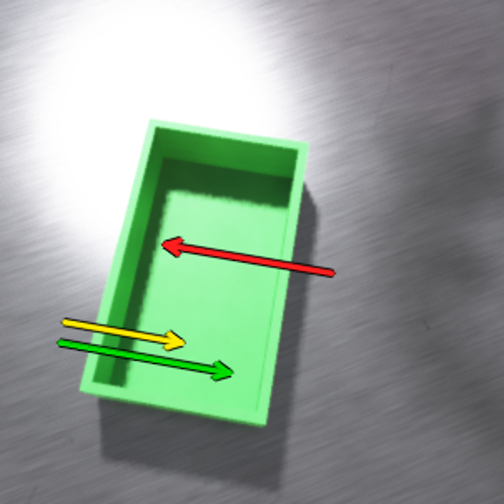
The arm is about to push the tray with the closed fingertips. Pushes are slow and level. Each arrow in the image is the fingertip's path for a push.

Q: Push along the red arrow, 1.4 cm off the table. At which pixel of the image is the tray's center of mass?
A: [204, 271]

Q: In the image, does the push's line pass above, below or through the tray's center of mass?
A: Above it

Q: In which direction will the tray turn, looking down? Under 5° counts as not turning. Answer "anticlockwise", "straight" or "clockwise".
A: anticlockwise
